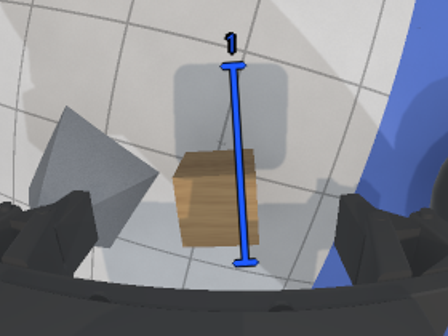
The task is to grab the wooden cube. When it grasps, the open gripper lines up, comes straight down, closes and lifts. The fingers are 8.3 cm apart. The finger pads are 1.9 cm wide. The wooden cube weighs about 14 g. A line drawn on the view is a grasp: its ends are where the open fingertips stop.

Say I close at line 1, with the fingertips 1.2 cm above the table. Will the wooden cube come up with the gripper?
Yes.
